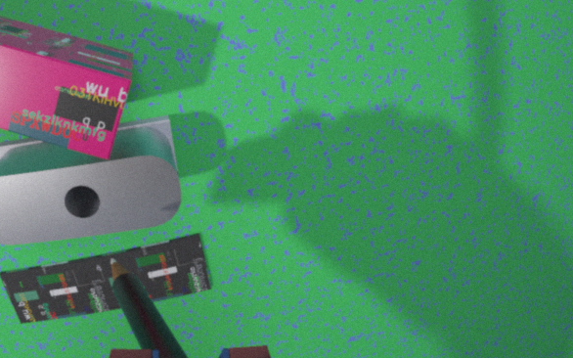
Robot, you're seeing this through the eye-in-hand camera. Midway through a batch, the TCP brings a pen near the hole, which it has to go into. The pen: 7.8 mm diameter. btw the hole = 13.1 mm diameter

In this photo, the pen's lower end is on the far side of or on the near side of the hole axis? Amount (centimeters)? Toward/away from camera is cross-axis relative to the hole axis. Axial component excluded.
0.27 cm to the far side
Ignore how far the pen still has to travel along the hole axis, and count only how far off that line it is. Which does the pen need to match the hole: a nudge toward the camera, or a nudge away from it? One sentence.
It needs a nudge toward the camera.
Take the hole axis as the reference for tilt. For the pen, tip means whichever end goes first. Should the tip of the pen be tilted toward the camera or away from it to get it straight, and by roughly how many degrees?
Toward the camera, 8°
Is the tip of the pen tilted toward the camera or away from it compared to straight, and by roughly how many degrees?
Away from the camera, 8°
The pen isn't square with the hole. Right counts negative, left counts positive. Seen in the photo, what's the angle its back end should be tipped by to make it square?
14°
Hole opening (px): (82, 202)
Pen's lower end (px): (112, 259)
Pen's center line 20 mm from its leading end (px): (128, 290)
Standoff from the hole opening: 3.22 cm
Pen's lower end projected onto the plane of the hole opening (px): (116, 214)
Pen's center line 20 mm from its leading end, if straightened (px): (108, 296)
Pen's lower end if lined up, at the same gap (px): (70, 244)
